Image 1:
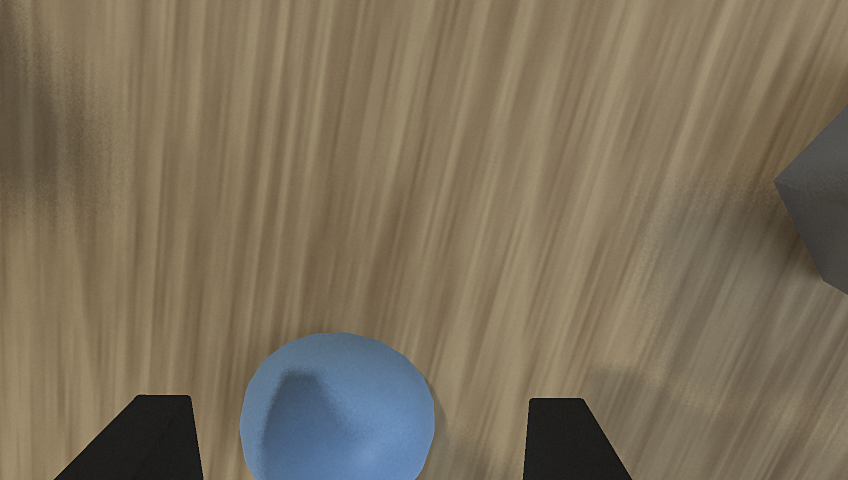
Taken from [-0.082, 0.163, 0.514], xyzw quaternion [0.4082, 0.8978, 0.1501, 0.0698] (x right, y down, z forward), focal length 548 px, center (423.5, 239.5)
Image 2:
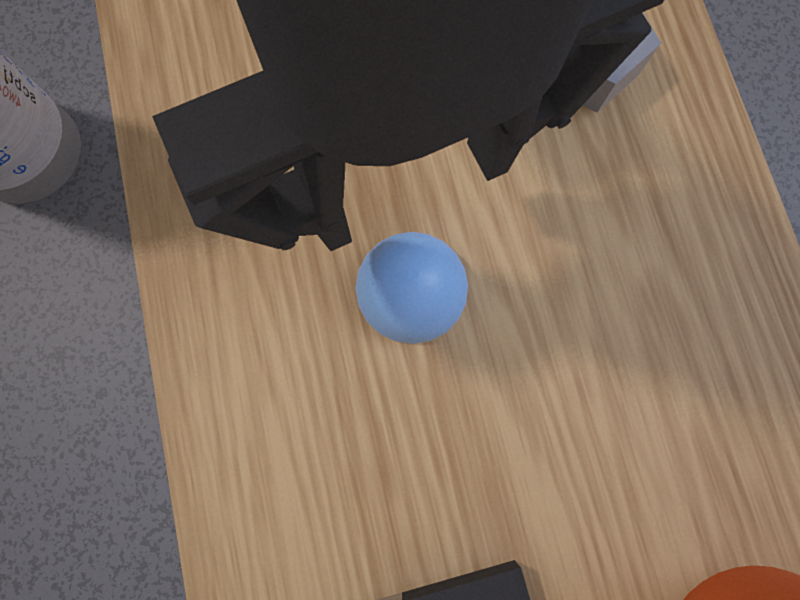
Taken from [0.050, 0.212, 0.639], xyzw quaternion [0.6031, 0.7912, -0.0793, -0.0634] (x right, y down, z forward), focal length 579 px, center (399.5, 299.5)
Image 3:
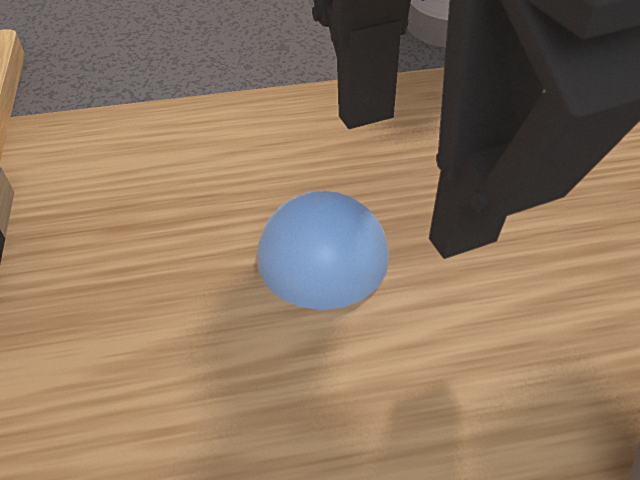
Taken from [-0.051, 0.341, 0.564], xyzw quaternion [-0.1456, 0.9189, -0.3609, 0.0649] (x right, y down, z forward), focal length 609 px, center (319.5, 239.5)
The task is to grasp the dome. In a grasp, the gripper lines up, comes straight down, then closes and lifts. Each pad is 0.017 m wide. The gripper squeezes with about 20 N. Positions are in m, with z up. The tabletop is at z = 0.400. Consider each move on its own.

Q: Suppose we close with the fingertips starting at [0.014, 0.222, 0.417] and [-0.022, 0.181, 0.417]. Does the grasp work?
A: No.

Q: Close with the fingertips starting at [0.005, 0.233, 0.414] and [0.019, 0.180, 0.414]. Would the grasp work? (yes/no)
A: no
